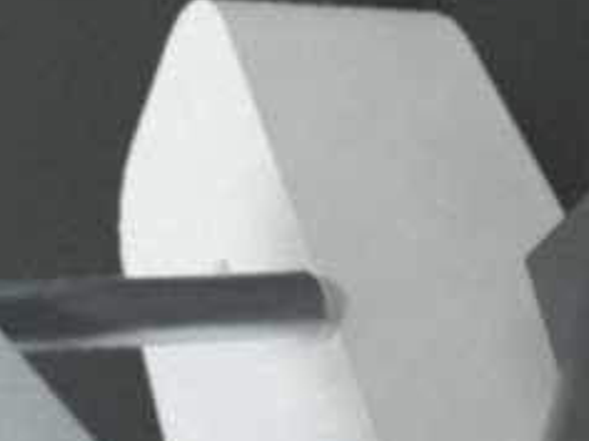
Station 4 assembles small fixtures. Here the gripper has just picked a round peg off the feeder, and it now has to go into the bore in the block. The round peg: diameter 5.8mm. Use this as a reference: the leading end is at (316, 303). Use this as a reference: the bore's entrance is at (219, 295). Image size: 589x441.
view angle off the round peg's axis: 59°
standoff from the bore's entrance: 1.8 mm
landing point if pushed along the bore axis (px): (337, 304)
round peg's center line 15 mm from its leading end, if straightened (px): (135, 291)
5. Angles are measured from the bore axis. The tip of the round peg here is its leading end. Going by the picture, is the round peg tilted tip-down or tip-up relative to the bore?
tip-up
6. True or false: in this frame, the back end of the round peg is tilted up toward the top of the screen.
False
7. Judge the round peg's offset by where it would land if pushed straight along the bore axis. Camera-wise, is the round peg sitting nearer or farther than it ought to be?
nearer
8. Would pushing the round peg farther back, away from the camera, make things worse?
No
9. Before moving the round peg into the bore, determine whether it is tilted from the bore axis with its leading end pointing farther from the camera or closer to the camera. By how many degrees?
8° farther
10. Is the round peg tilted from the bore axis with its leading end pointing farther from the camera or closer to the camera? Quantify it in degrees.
8° farther
